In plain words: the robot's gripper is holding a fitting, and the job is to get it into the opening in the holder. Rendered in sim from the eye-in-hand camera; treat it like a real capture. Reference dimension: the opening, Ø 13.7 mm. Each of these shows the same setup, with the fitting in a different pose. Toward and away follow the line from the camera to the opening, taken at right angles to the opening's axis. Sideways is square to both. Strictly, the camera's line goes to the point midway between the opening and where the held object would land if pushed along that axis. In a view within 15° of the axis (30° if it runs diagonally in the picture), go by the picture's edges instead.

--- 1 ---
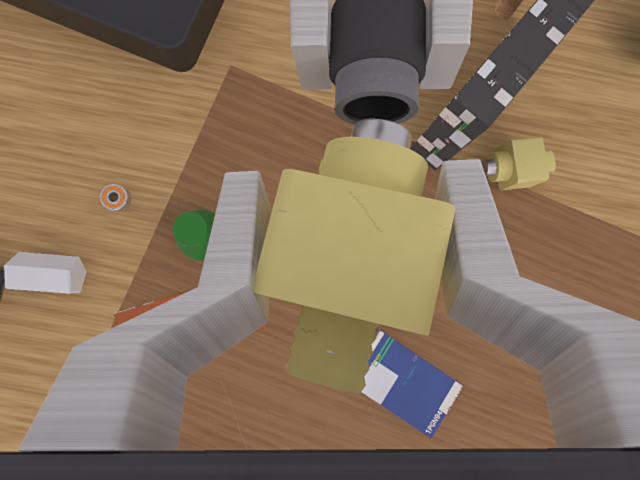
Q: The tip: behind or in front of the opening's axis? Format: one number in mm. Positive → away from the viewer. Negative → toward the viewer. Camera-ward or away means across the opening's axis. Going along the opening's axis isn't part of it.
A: -0.4
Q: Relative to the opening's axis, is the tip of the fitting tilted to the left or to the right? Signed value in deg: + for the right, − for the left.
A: +12
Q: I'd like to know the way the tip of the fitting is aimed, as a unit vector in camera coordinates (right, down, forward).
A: [0.24, -0.96, 0.12]
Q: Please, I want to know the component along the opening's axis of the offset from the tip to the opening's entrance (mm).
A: 5.0 mm

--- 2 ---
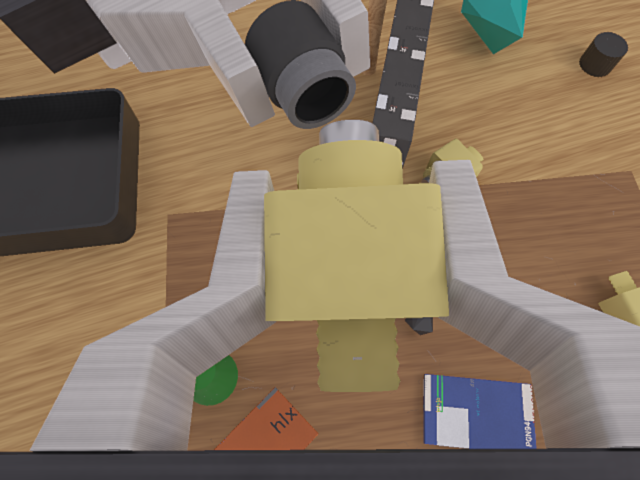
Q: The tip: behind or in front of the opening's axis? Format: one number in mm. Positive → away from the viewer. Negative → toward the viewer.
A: -4.9
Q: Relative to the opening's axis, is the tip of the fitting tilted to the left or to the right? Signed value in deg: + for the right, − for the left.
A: +28
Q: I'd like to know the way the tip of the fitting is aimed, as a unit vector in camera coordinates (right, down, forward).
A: [-0.03, -0.99, 0.14]
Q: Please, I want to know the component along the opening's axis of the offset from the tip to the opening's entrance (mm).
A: 14.0 mm

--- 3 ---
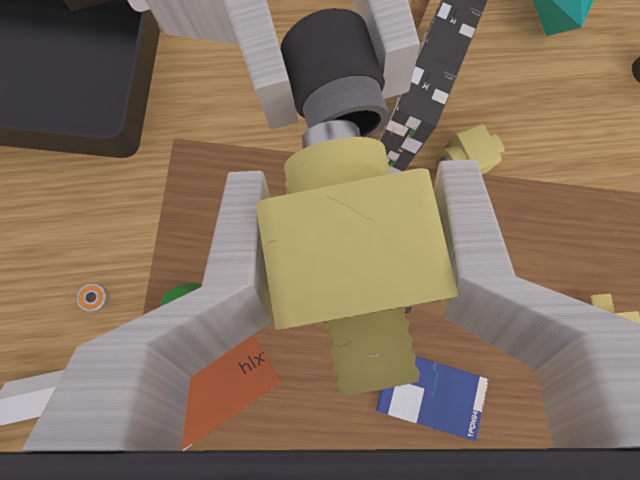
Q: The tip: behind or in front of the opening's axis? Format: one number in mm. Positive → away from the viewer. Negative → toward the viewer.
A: -3.1
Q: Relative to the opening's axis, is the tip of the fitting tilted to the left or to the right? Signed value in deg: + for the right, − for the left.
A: +5
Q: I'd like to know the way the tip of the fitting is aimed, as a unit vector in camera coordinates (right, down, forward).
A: [-0.18, -0.97, 0.19]
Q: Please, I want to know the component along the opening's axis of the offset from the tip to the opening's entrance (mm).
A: 1.2 mm

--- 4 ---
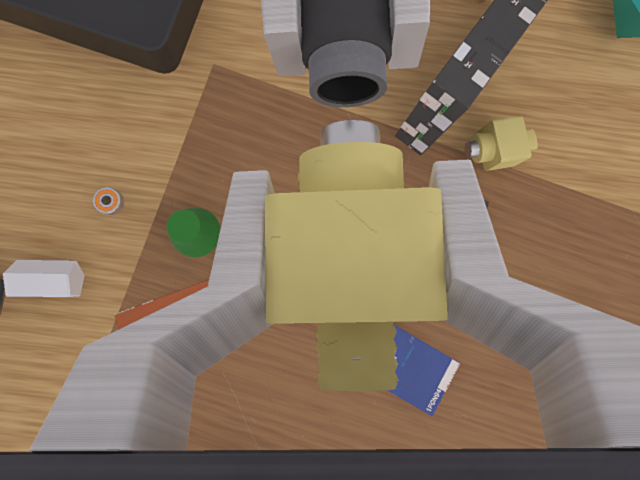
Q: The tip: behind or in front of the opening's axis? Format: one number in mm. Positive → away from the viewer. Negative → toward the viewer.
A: -6.4
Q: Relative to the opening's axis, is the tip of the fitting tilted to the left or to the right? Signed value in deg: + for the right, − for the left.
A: 0
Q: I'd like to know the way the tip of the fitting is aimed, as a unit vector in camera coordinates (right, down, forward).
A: [-0.02, -0.99, 0.11]
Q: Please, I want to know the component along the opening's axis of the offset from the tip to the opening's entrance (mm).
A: 12.2 mm

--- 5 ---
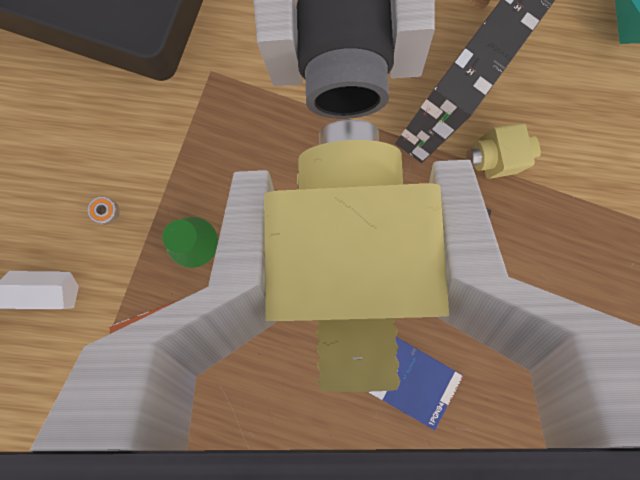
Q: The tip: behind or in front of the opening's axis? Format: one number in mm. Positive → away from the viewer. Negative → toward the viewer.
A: 0.0
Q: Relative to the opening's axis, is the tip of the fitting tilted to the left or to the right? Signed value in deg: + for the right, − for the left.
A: 0
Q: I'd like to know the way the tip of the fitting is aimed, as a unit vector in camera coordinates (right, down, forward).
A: [-0.03, -0.99, 0.14]
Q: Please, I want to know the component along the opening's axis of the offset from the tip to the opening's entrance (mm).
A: 6.8 mm

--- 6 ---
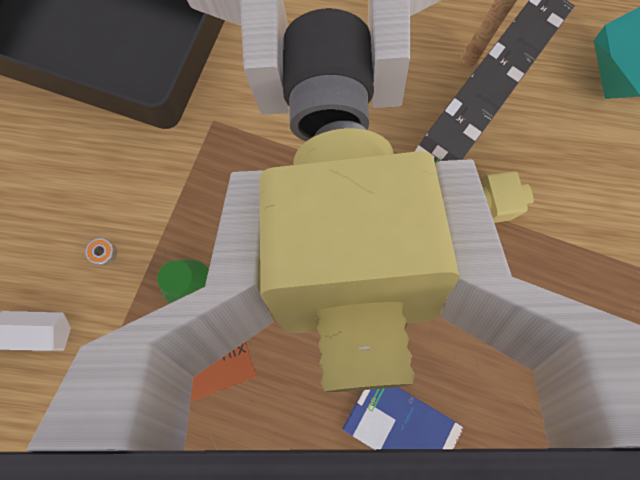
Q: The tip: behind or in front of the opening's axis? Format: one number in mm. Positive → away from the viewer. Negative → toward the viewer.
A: -0.1
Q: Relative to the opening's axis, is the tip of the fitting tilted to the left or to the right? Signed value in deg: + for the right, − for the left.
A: -3
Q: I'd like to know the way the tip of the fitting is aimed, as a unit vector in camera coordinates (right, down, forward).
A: [-0.07, -0.90, 0.43]
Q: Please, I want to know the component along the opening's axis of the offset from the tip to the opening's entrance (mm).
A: 3.5 mm

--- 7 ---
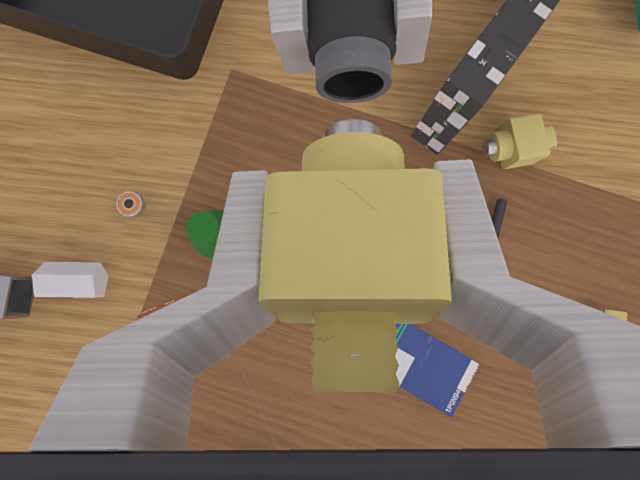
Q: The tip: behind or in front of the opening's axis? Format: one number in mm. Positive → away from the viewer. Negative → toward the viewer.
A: -5.7
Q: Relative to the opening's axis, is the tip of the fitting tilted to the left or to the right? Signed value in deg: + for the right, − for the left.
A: +2
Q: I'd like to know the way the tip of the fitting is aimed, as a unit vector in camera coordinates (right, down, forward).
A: [0.02, -0.95, 0.31]
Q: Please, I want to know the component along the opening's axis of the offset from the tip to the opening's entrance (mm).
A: 14.4 mm

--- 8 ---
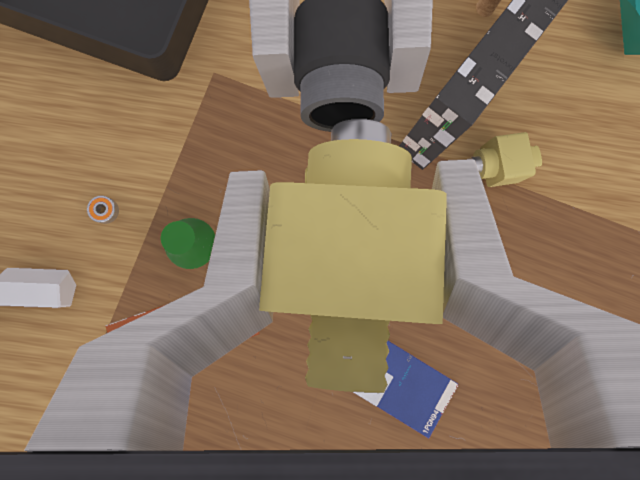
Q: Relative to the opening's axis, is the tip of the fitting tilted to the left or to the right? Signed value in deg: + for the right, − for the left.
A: +4
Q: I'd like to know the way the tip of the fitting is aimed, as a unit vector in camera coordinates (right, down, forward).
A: [0.07, -0.99, 0.14]
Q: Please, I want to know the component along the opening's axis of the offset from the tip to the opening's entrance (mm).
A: 3.4 mm
